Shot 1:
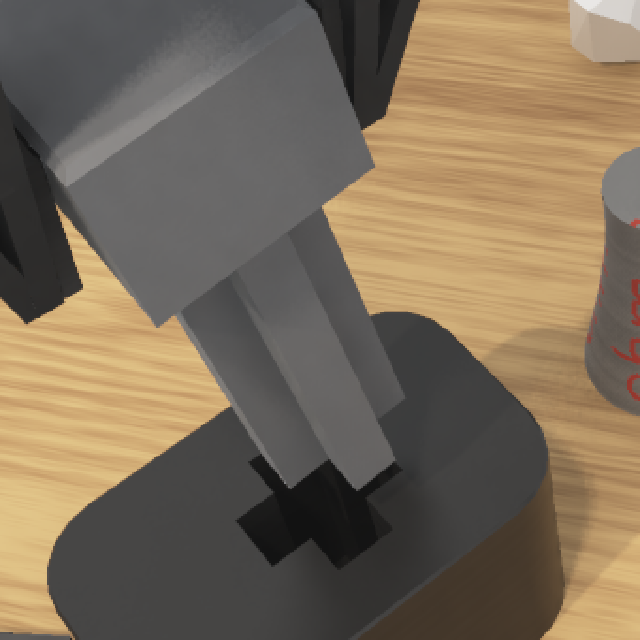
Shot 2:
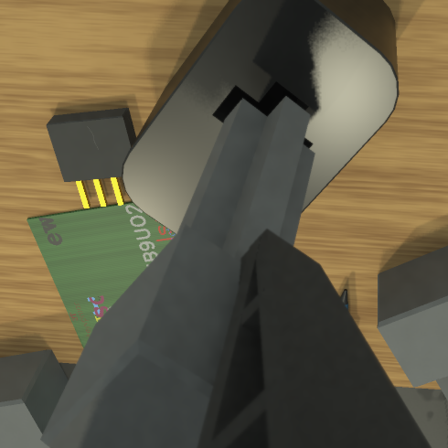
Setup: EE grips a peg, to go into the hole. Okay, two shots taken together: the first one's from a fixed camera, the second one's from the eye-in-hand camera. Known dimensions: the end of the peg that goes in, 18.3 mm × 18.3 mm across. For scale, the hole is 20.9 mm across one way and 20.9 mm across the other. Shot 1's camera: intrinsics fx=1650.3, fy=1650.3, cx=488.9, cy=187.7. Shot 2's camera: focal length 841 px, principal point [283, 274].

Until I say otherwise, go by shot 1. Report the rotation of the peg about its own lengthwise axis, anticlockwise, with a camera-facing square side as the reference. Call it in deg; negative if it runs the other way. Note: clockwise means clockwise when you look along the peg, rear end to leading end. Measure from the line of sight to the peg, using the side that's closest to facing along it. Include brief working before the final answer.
Across its leading end, its midline runs from [276, 472] to [391, 382]
Square to the camera, that would run from [269, 462] to [398, 392]
So it's rolled about 11° anticlockwise
=> 11
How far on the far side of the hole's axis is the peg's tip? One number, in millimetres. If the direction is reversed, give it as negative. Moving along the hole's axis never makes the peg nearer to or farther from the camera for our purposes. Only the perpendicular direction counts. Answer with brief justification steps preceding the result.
Shot 1: leading end at [334, 426], hole at [319, 495]
Shot 2: leading end at [270, 136], hole at [262, 129]
Let g be the gap along the axis, d the offset away from shot 1's camera, and s the offset to the right in shot 1
s ≈ 4.5 mm
In shot 1 it looks 7.4 mm out along the axis: 0.51 g + 0.86 d - 0.02 s = 7.4
In shot 2 it looks 0.9 mm out along the axis: 0.42 g - 0.61 d - 0.68 s = 0.9
Solving: g = 11.9 mm, d = 1.7 mm
=> 1.7
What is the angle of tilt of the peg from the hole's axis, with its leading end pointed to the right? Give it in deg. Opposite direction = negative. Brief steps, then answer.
Leading end at [334, 426]
50 mm back along its center line: [217, 205]
If it were straight, that would be at [255, 174]
The difference has a component of 46.0 px to the left
At about 9.87 px/mm, that's 46.0 / 9.87 = 4.7 mm
Its rear end leans asin(4.7 / 50) = 5° that way, so its leading end points to the right
=> 5
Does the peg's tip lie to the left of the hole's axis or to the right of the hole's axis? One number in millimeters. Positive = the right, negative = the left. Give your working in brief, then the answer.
Leading end at [334, 426], hole at [319, 495]
Gap along the axis ≈ 11.7 mm
Pushed straight in, it lands at [348, 473]
Its miss has a component of 34.8 px to the right
Scale that way ≈ 7.7 px/mm
Offset = 34.8 / 7.7 = 4.5 mm
=> 4.5
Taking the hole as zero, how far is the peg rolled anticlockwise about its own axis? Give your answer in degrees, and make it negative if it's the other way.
-1
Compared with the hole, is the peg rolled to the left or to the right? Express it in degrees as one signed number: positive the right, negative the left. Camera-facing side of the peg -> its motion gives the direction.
-1
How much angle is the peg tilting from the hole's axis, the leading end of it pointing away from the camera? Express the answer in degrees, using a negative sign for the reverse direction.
3
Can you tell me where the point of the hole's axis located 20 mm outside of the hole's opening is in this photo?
[291, 414]
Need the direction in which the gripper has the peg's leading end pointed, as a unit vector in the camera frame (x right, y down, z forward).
[0.16, 0.57, 0.81]
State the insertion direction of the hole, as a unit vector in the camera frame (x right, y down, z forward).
[0.09, 0.63, 0.77]
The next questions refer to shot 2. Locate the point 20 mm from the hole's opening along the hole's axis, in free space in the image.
[251, 171]
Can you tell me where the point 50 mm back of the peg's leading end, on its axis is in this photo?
[218, 295]
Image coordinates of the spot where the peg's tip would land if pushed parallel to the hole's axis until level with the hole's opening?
[276, 113]
